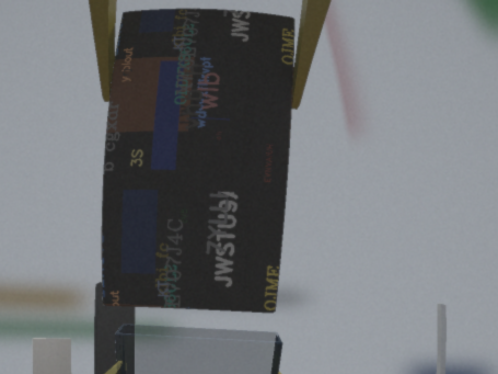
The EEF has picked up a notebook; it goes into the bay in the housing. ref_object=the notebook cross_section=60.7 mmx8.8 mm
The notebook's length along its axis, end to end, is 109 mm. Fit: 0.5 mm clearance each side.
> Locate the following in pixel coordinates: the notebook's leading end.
(188, 306)

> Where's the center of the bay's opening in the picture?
(198, 332)

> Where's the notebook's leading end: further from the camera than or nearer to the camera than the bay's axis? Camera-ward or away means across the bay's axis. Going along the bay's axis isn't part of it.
nearer

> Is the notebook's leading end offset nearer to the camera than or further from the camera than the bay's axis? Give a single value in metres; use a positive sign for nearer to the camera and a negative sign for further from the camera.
0.008

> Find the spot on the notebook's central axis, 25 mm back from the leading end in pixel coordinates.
(191, 234)

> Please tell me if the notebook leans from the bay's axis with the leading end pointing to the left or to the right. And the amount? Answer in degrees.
0°

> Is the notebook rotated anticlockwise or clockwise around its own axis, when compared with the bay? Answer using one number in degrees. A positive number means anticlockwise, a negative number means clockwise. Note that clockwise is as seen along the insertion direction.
0
